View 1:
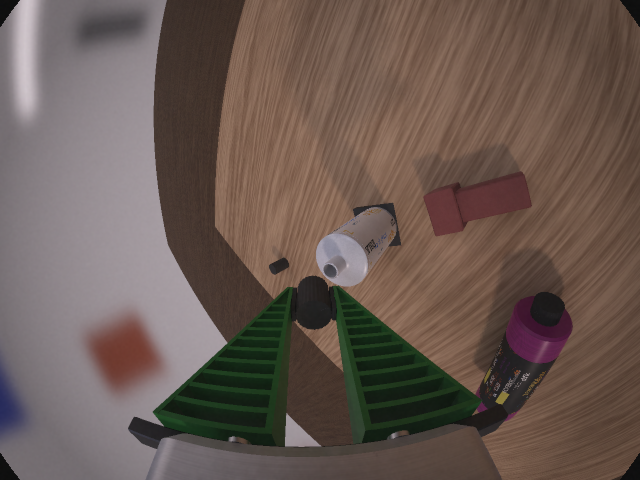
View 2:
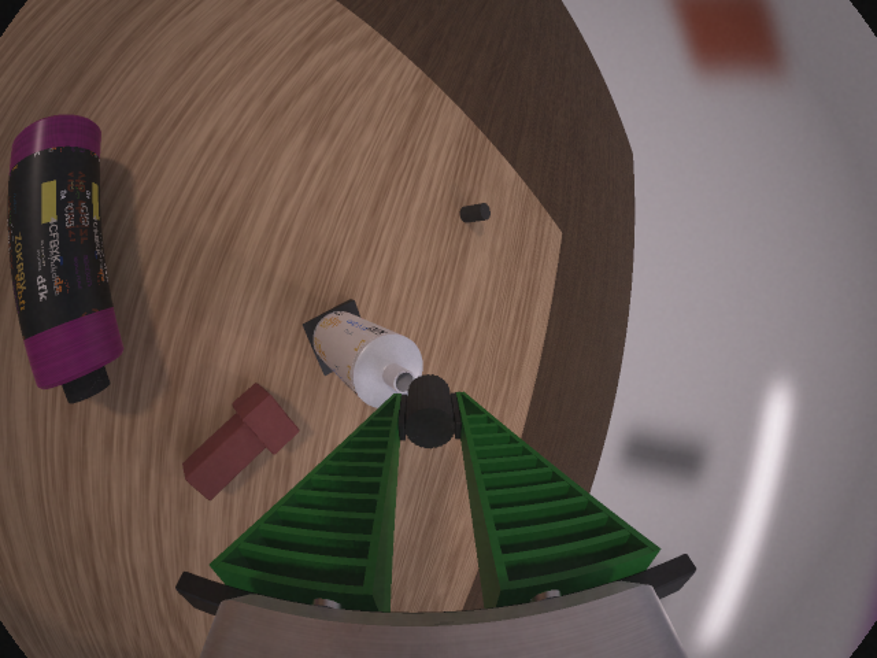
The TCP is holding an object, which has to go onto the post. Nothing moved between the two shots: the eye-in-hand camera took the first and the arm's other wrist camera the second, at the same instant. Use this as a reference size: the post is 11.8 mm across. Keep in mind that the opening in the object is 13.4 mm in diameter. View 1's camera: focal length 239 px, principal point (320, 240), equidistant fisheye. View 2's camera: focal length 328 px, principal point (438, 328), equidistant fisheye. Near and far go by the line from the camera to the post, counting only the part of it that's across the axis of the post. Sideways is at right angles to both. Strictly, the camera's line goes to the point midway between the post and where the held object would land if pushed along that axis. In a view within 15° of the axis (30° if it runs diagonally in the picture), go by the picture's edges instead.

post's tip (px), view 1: (330, 271)
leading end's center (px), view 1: (312, 289)
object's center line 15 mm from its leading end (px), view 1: (313, 303)
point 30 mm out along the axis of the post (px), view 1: (304, 294)
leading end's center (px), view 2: (428, 393)
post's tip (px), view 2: (404, 382)
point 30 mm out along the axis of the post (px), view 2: (441, 405)
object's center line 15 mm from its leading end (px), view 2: (429, 412)
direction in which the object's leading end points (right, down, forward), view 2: [-0.04, -0.31, 0.95]
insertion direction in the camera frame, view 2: [-0.57, -0.18, 0.80]
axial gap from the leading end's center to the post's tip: 20.6 mm
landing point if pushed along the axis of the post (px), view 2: (404, 378)
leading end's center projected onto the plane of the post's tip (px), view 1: (329, 273)
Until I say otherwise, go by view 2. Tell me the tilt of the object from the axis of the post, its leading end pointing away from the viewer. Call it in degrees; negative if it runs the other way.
+23
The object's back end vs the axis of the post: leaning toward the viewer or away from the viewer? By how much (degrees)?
23° toward
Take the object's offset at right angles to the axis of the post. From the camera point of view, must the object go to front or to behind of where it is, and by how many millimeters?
To behind, 1.2 mm
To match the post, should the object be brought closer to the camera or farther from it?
Farther
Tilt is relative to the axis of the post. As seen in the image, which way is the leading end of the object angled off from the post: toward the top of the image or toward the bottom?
top
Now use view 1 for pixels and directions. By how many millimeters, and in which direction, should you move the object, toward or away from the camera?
1.7 mm toward the camera
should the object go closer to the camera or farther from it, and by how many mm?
closer to the camera, 1.7 mm
